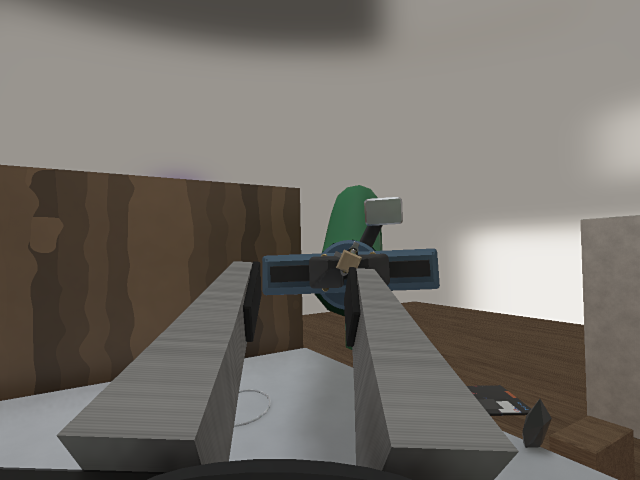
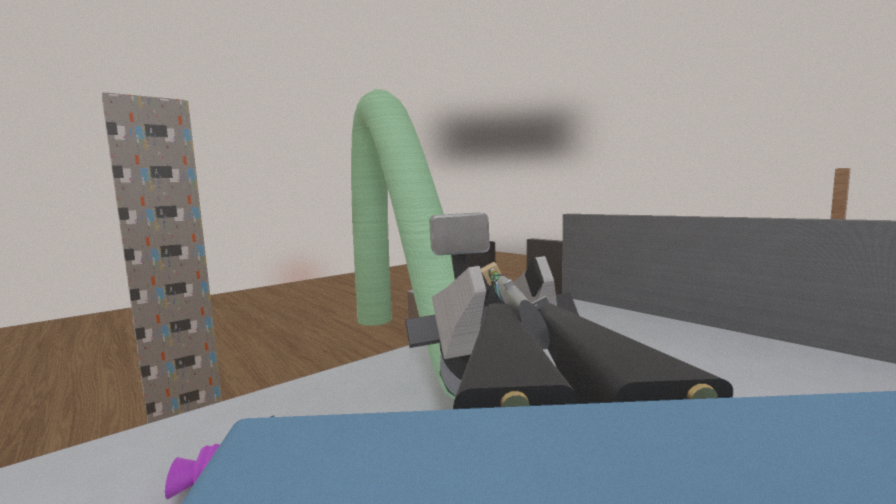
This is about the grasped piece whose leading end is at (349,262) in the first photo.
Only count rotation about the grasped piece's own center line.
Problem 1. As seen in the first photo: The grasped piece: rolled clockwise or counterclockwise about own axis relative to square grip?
clockwise
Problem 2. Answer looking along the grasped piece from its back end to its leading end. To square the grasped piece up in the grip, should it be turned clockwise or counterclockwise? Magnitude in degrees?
26 degrees clockwise
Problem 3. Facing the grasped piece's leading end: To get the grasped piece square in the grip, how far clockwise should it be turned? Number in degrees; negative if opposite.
-26
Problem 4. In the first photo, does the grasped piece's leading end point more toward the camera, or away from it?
toward
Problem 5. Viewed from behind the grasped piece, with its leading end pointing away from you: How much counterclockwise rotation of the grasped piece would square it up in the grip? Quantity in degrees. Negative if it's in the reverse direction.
-26
